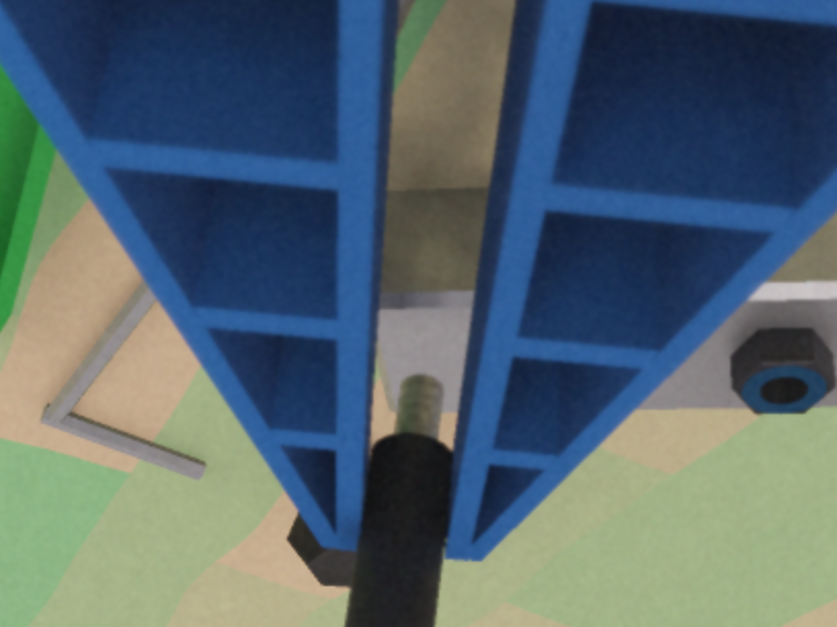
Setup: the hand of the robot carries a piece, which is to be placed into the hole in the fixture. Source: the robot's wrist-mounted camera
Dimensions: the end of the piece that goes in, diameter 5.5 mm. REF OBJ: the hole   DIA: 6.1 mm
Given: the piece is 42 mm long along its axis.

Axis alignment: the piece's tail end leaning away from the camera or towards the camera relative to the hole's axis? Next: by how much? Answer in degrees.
Towards, 0.5°
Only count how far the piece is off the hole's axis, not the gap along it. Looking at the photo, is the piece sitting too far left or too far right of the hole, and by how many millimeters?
Too far left, 45.2 mm
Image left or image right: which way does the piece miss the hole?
Image left
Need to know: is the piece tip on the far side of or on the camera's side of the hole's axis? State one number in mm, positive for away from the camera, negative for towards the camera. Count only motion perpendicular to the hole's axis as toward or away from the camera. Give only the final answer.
-9.8
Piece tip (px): x=423, y=382
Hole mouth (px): x=783, y=390
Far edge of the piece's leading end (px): x=424, y=391
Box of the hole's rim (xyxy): [759, 376, 808, 404]
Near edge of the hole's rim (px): x=786, y=376
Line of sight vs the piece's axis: 54.1°
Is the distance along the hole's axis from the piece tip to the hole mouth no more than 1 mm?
No
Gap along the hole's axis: 5.5 mm
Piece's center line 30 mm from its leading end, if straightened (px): x=405, y=596
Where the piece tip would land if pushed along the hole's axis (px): x=426, y=347
